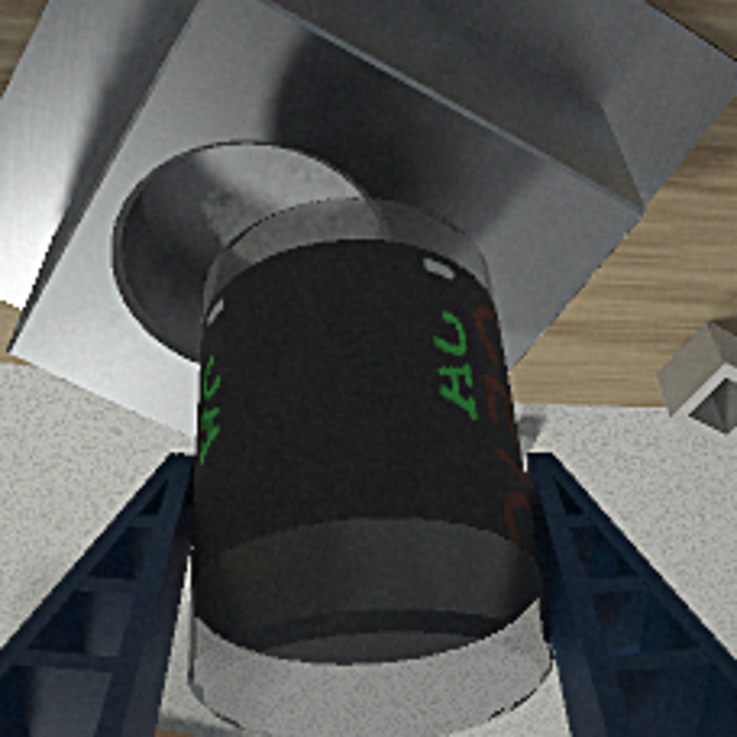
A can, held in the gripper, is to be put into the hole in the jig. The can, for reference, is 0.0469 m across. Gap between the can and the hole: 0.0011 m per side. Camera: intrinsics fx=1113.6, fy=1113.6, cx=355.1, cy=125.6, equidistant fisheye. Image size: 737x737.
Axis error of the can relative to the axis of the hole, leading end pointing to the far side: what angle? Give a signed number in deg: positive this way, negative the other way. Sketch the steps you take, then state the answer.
Leading end at (347, 291)
50 mm back along its center line: (364, 565)
If it were straight, that would be at (345, 517)
The difference has a component of 53.7 px to the far side
At about 4.88 px/mm, that's 53.7 / 4.88 = 11.0 mm
Its back end leans asin(11.0 / 50) = 13° that way, so its leading end points to the near side
Answer: -13
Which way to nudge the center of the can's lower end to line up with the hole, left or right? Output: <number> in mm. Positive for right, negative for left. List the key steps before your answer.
Leading end at (347, 291), hole at (252, 266)
Gap along the axis ≈ 17.9 mm
Pushed straight in, it lands at (348, 231)
Its miss has a component of 93.4 px right
Scale that way ≈ 5.57 px/mm
Offset = 93.4 / 5.57 = 16.8 mm
Answer: -16.8
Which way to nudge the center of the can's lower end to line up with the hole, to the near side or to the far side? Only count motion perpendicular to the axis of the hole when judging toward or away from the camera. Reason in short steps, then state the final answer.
Leading end at (347, 291), hole at (252, 266)
Gap along the axis ≈ 17.9 mm
Pushed straight in, it lands at (348, 231)
Its miss has a component of 42.4 px to the near side
Scale that way ≈ 4.6 px/mm
Offset = 42.4 / 4.6 = 9.2 mm
Answer: Far side
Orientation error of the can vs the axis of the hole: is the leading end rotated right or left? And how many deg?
Left, 4°
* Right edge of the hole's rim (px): (386, 277)
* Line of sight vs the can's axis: 49°
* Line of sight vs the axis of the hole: 35°
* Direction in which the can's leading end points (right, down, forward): [-0.05, -0.65, 0.76]
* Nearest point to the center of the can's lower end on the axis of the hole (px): (243, 327)
